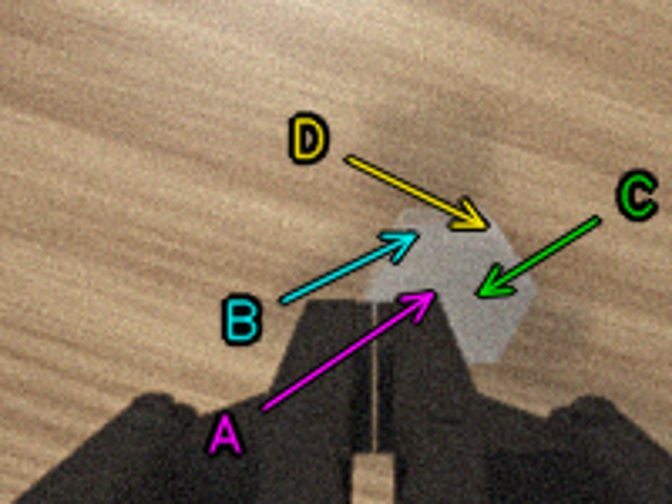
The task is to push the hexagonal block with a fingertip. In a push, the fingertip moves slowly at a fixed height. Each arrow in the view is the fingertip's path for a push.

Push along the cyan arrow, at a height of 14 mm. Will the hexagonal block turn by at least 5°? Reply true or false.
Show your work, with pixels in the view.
The push goes from (283, 301) to (412, 236).
In the view, it goes mostly right.
The center of mass is at (449, 285). Projected to the push's height, it's at (450, 291).
The push's line passes above the center of mass.
Pushing right, above the center of mass, turns it clockwise.
Answer: true
